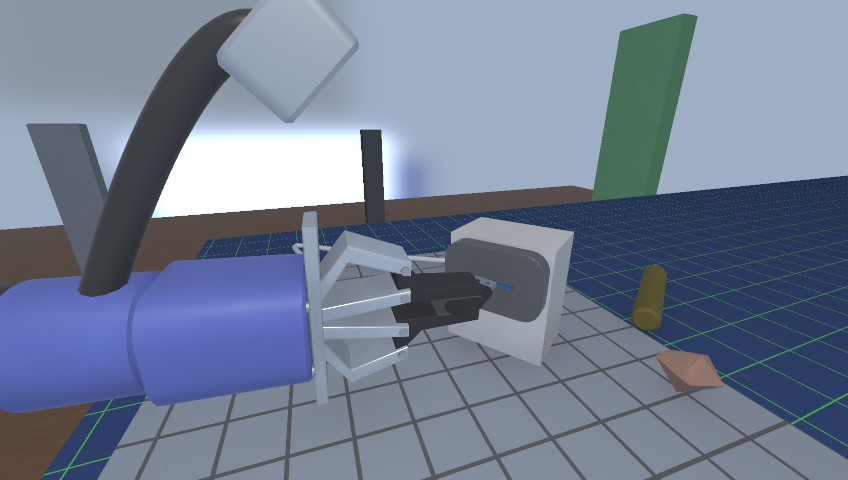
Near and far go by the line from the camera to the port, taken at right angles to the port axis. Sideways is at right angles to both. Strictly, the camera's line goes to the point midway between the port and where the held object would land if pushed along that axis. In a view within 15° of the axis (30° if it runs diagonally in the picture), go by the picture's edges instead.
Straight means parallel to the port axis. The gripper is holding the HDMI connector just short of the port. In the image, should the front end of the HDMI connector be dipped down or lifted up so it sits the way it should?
down
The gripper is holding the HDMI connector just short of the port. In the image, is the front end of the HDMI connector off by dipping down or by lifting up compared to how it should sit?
up
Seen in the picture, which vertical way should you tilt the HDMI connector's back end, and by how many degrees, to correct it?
Up, 2.3°
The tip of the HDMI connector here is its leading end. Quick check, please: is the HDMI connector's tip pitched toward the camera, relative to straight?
Yes
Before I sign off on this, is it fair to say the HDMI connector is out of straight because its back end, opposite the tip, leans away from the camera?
Yes
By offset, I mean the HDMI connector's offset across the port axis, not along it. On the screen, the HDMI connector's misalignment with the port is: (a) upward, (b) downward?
(a) upward
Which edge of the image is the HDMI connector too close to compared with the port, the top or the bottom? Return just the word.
top
